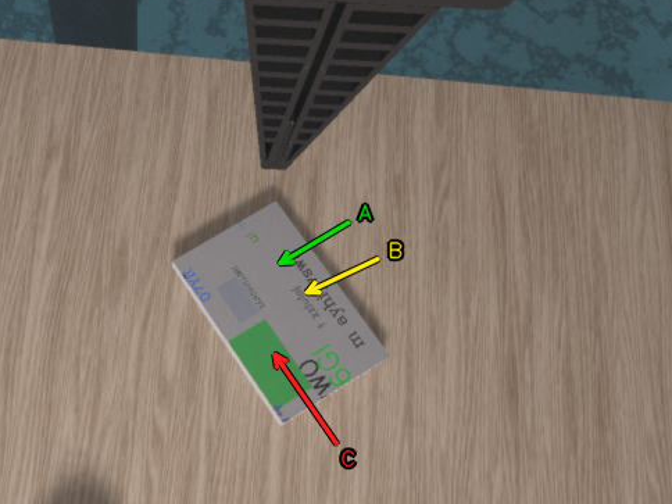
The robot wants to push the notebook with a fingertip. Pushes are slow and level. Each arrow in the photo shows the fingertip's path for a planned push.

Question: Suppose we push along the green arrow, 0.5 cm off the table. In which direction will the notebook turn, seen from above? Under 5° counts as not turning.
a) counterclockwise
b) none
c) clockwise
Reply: a
